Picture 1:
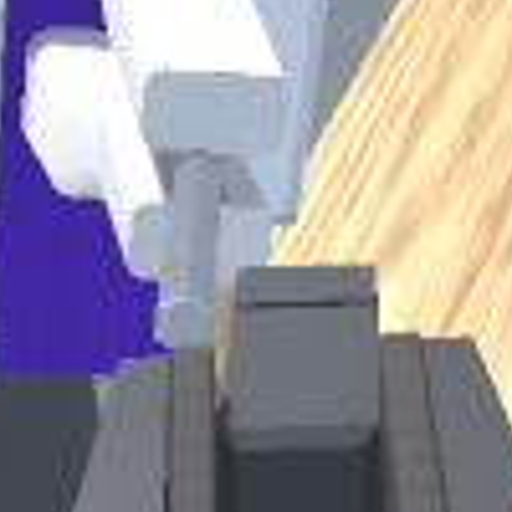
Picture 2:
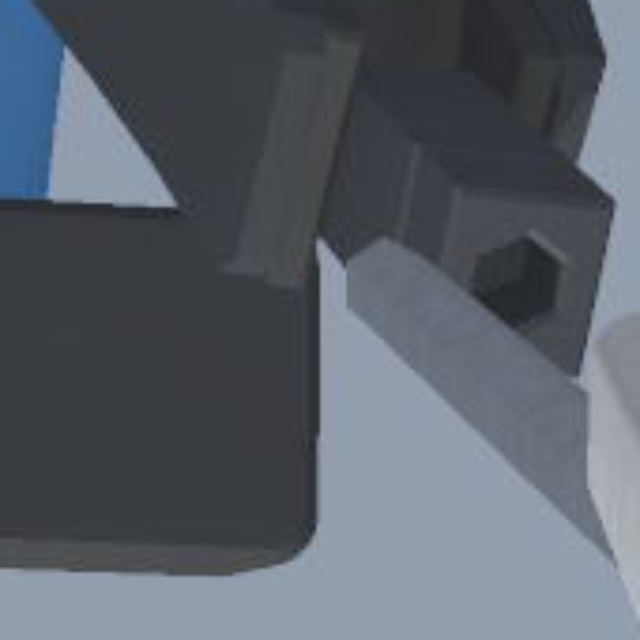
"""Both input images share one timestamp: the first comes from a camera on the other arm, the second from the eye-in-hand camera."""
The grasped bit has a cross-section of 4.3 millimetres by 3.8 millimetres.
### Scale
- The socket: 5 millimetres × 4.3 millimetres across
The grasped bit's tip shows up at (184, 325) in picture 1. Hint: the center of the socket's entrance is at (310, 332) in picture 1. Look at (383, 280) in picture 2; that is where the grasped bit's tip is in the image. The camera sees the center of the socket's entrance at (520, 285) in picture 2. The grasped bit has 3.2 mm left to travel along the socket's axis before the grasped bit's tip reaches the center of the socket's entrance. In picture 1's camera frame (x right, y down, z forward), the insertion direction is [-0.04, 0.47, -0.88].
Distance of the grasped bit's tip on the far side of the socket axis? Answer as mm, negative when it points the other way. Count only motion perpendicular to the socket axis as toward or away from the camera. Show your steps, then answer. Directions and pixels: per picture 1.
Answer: Picture 1: leading end at (184, 325), socket at (310, 332)
Picture 2: leading end at (383, 280), socket at (520, 285)
Let g be the gap along the axis, d the offset away from picture 1's camera, and s the offset to the right in picture 1
s ≈ -8.1 mm
In picture 1 it looks 0.0 mm out along the axis: 0.4 g - 0.91 d - 0.07 s = 0.0
In picture 2 it looks -4.6 mm across the axis (right is positive): 0.67 d + 0.74 s = -4.6
Solving: g = 3.3 mm, d = 2.1 mm
Answer: 2.1
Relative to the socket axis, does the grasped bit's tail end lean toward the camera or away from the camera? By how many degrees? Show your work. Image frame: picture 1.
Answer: Leading end at (184, 325)
50 mm back along its center line: (199, 163)
If it were straight, that would be at (226, 92)
The difference has a component of 72.5 px away from the camera
At about 11.27 px/mm, that's 72.5 / 11.27 = 6.4 mm
Its tail end leans asin(6.4 / 50) = 7° that way, so its leading end points toward the camera
Answer: away, 7 degrees
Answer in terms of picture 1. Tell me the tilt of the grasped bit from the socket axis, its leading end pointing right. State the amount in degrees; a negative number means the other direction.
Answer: 2
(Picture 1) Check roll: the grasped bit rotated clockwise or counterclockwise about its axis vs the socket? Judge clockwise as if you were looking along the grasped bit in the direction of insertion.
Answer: counterclockwise
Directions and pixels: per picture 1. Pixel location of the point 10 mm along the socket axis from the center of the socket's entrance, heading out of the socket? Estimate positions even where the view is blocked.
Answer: (313, 272)
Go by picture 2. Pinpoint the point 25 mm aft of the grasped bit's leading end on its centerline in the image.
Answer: (542, 421)
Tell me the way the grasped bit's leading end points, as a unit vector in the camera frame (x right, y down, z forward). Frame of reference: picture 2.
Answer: [-0.17, -0.08, 0.98]
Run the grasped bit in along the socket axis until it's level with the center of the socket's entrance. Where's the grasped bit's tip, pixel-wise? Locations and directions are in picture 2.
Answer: (365, 257)
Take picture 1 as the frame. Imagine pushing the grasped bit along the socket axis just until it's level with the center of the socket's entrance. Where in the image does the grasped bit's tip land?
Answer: (180, 345)
